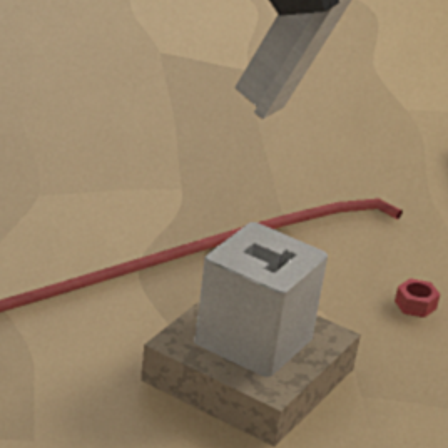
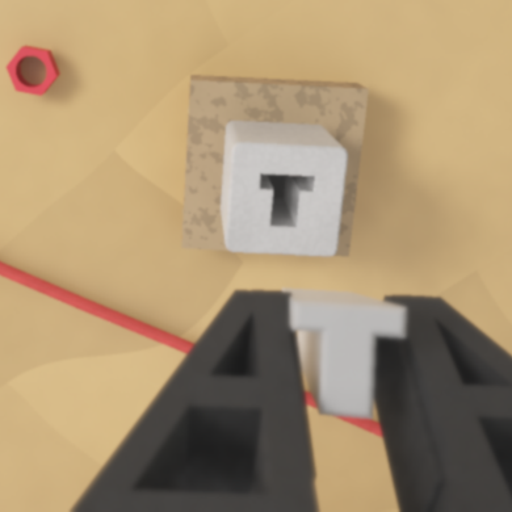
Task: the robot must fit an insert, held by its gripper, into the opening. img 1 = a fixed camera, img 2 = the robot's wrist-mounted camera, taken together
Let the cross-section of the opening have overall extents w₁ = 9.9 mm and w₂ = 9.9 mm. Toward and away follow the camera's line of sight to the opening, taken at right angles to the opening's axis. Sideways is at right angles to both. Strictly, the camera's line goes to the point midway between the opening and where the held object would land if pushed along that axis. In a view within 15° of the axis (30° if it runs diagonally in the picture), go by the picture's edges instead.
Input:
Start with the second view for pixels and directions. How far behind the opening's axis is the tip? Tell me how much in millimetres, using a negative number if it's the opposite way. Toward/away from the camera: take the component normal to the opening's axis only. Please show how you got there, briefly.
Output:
The second view: tip at [314, 323], opening at [285, 201]
The first view: tip at [255, 100], opening at [266, 255]
Let g be the gap along the axis, d the offset away from the second view's camera, and s the offset to the right in the second view
s ≈ -3.1 mm
In the second view it looks 17.4 mm out along the axis: 0.3 g + 0.95 d + 0.04 s = 17.4
In the first view it looks 31.4 mm out along the axis: 0.84 g + 0.01 d - 0.54 s = 31.4
Solving: g = 35.3 mm, d = 7.3 mm
Final answer: +7.3
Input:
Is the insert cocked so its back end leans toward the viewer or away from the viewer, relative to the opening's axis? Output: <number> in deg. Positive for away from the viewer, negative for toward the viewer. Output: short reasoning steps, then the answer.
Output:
Tip at [314, 323]
30 mm back along its center line: [335, 346]
If it were straight, that would be at [362, 451]
The difference has a component of 96.3 px toward the viewer
At about 8.77 px/mm, that's 96.3 / 8.77 = 11.0 mm
Its back end leans asin(11.0 / 30) = 22° that way, so its tip points away from the viewer
Final answer: -22
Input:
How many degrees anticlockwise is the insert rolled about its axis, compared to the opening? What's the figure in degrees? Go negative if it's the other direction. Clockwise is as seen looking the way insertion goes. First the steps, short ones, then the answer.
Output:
Across its tip, its midline runs from [313, 357] to [315, 289]
Matched to the opening, that would run from [312, 357] to [316, 289]
So it's rolled about 1° anticlockwise
Final answer: +1
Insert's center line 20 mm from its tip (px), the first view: [303, 23]
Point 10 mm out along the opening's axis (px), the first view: [272, 216]
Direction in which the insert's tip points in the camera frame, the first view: [-0.42, 0.61, 0.67]
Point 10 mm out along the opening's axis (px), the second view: [293, 217]
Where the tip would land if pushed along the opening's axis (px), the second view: [284, 241]
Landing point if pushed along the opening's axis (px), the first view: [236, 242]
